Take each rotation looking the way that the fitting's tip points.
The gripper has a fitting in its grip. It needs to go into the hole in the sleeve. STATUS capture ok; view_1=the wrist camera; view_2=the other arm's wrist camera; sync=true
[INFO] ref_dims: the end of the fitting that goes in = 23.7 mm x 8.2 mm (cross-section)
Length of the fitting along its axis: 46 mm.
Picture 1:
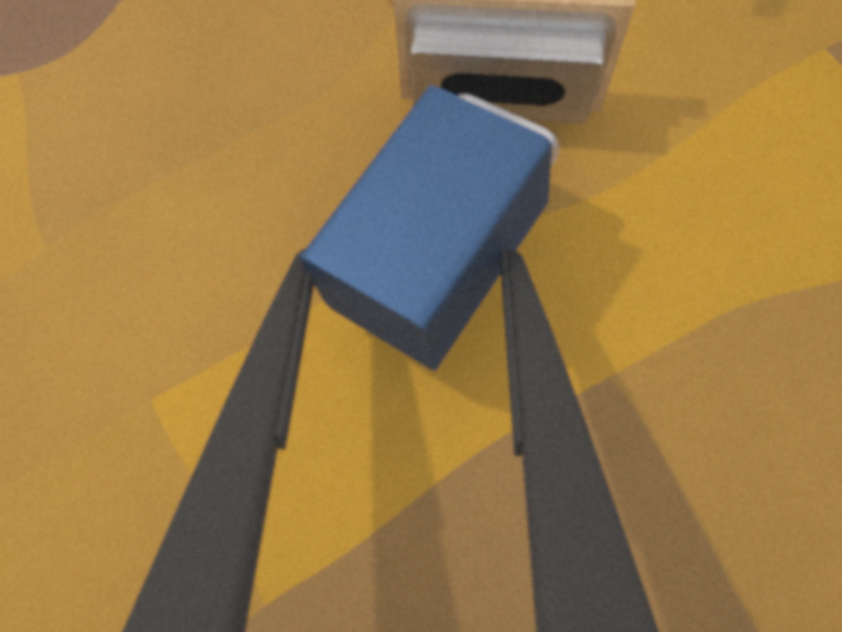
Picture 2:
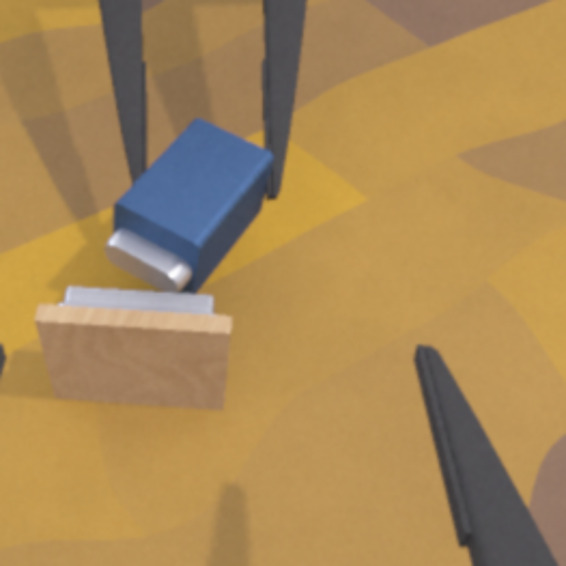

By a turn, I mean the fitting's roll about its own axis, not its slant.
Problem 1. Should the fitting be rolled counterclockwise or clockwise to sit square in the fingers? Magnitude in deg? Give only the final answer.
Clockwise, 6 deg
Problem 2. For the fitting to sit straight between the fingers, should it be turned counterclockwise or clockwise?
Clockwise
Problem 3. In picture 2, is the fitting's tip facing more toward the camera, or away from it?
Toward
